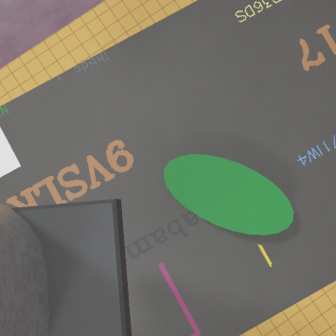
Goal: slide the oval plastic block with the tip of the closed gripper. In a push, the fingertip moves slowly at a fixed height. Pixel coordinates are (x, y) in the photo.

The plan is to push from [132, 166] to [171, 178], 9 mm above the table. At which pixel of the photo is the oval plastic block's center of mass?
[226, 194]

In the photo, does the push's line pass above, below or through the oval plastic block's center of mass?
Through it

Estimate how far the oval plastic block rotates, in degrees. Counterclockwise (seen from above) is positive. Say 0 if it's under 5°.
0
